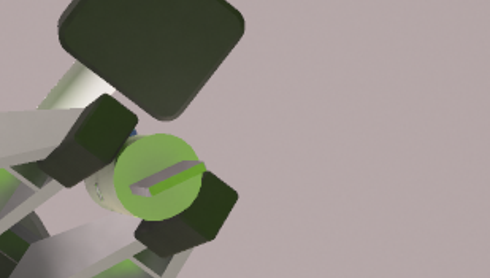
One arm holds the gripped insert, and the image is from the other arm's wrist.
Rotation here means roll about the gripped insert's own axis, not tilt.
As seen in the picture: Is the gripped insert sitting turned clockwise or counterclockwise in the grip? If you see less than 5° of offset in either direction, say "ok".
Clockwise

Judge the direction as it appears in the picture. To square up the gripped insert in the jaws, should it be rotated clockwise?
No

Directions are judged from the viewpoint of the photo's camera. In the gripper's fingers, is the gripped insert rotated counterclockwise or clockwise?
Clockwise

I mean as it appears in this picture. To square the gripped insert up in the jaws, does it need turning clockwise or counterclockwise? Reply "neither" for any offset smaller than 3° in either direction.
Counterclockwise

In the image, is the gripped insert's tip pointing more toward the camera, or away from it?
Toward
